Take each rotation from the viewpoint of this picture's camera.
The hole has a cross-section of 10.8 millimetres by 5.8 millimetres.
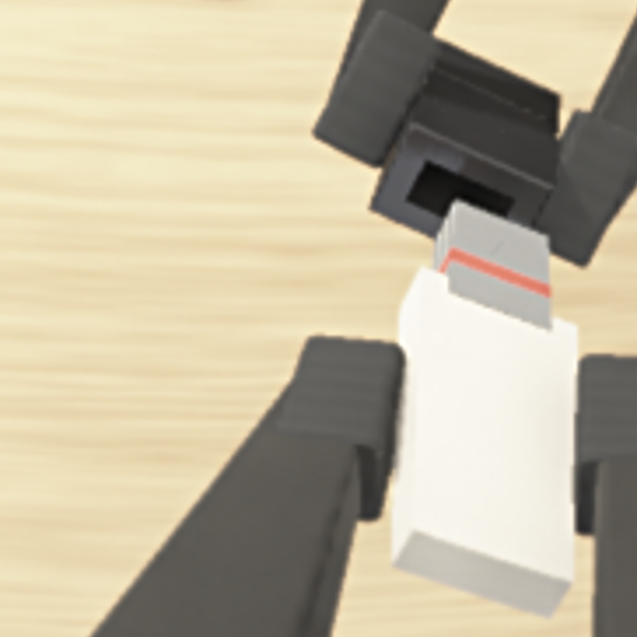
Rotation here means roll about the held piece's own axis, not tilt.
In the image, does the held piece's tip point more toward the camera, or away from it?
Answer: Away
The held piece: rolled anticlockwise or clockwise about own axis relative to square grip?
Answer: Clockwise
